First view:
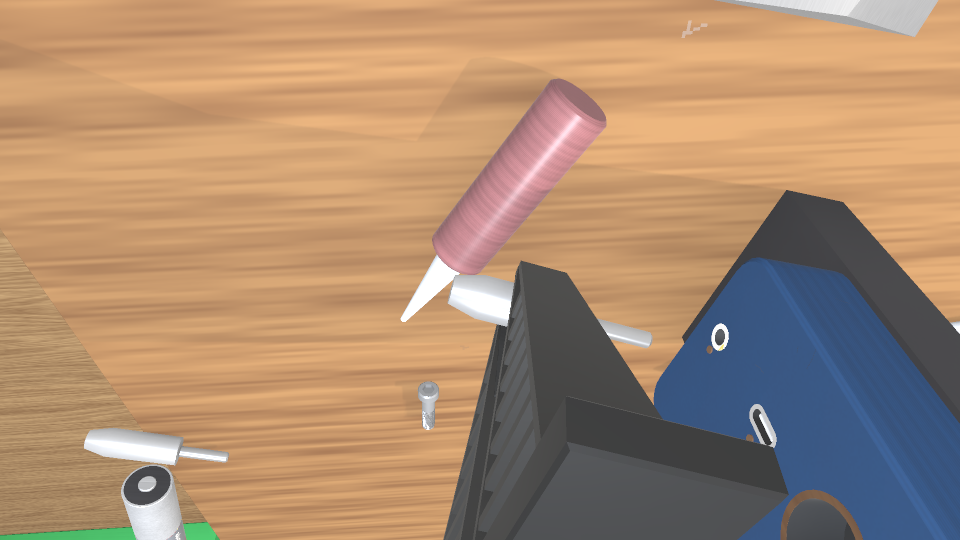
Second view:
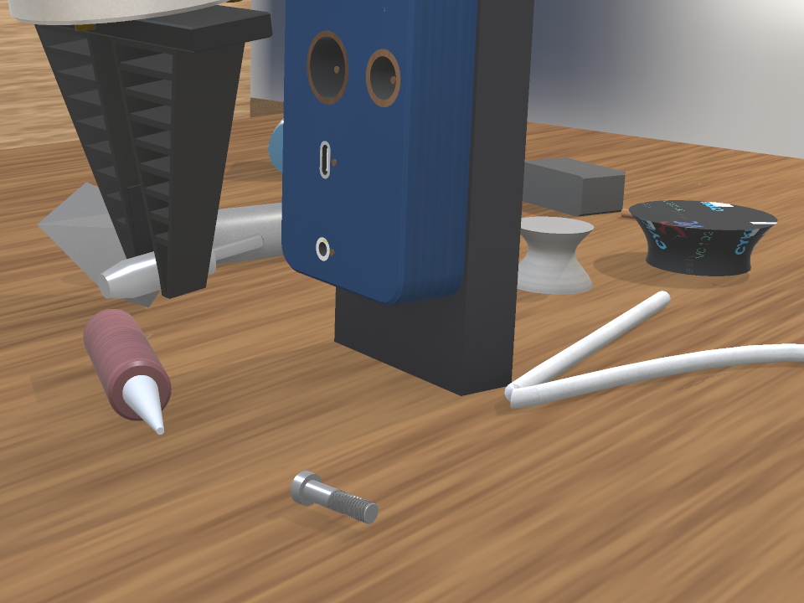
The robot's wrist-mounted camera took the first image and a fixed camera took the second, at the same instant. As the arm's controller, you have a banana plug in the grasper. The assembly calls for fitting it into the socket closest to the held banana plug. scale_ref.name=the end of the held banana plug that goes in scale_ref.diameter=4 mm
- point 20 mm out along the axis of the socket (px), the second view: (264, 256)
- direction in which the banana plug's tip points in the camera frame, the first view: [0.96, 0.25, 0.09]
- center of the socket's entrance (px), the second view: (322, 249)
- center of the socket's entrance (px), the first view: (719, 337)
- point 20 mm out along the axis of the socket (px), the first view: (649, 326)
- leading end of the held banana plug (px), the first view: (650, 340)
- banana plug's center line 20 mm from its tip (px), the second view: (200, 257)
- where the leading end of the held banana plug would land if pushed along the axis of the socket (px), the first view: (727, 351)
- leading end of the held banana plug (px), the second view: (260, 239)
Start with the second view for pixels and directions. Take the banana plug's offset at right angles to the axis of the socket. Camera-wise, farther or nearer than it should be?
Nearer
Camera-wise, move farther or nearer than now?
Farther
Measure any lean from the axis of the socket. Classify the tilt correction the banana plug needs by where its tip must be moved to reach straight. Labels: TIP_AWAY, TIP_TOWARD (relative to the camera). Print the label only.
TIP_AWAY
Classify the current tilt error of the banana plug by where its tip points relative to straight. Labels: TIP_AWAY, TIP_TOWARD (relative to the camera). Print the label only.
TIP_TOWARD
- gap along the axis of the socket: 0.0213 m
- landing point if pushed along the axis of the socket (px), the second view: (322, 232)
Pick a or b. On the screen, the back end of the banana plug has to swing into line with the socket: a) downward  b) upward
b
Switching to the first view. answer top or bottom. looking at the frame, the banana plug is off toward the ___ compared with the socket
bottom
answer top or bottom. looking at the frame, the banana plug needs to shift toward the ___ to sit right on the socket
top
